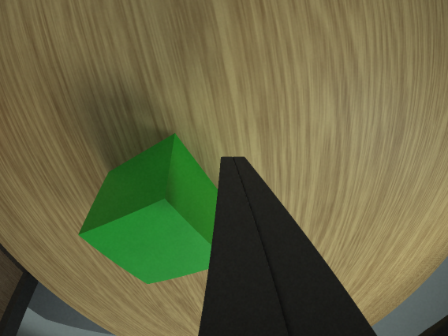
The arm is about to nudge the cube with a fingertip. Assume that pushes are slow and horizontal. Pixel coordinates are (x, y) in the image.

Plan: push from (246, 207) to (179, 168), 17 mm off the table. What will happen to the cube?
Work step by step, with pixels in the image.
In the image, it goes mostly left.
The center of mass is at (159, 213). Projected to the push's height, it's at (161, 201).
The push's line passes above the center of mass.
Pushing left, above the center of mass, turns it counterclockwise.
Answer: It slides, and turns counterclockwise by about 35° (seen from above).
